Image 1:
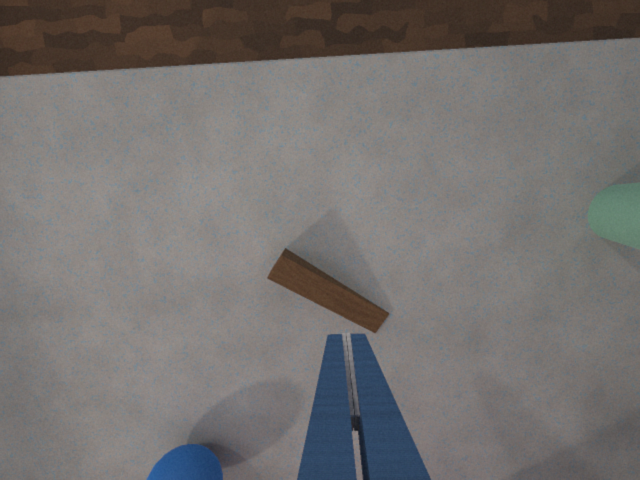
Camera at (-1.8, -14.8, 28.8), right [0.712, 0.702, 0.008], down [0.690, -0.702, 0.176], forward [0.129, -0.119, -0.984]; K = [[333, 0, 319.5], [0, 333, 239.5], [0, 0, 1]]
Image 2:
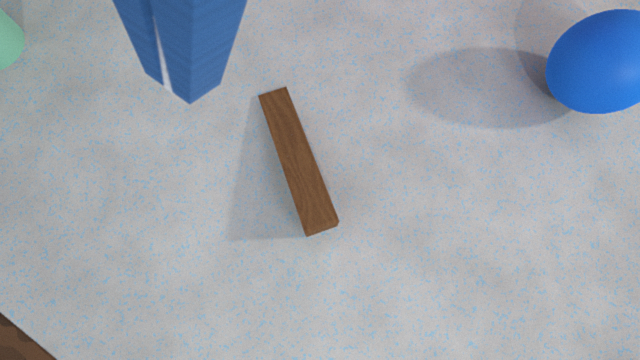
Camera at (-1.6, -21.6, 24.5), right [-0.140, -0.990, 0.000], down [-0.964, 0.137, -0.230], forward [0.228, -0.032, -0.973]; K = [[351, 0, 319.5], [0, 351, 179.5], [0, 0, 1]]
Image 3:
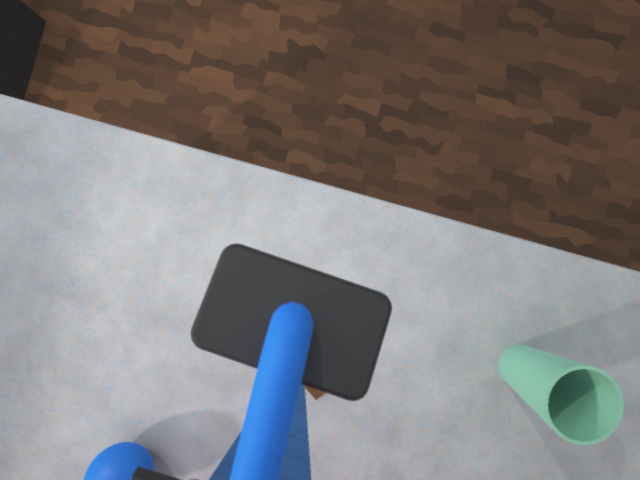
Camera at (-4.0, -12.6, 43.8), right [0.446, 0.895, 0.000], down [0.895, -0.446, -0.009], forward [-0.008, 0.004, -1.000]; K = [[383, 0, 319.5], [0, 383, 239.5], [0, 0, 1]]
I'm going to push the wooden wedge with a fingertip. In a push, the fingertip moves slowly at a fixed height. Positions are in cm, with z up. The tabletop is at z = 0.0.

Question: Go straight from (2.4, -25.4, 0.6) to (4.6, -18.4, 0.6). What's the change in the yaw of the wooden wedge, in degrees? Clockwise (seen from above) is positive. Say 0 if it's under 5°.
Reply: 37
